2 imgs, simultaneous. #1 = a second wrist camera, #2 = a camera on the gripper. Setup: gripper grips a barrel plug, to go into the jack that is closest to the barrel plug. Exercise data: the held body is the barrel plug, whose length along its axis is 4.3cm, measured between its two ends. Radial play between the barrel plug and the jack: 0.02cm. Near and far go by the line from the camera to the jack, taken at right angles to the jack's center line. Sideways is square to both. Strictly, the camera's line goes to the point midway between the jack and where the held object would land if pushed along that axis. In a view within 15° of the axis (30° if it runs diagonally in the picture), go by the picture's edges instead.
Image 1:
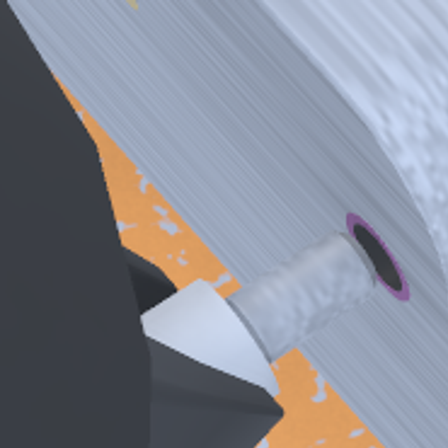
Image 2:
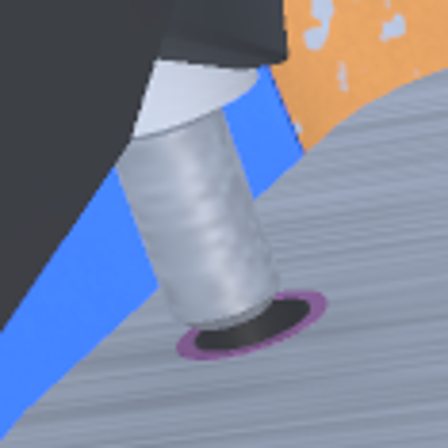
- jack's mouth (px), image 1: (378, 257)
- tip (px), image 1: (361, 257)
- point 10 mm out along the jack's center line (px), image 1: (270, 331)
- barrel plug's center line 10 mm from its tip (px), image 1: (249, 330)
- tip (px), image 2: (231, 312)
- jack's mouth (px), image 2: (252, 325)
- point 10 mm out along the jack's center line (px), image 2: (182, 139)
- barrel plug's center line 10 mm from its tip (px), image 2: (163, 123)
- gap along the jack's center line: 1.4 mm
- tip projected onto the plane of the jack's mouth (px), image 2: (241, 337)
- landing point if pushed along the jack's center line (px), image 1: (376, 246)
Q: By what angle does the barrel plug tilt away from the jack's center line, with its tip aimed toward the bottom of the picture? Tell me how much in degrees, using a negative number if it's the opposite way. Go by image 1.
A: 1
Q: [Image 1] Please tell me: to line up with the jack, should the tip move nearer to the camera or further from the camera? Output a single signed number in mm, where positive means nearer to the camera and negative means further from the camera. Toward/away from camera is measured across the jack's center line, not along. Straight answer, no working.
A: -1.2
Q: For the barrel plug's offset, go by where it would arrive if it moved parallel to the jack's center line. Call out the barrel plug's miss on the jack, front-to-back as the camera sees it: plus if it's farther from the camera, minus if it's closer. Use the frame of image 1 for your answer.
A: -1.2 mm
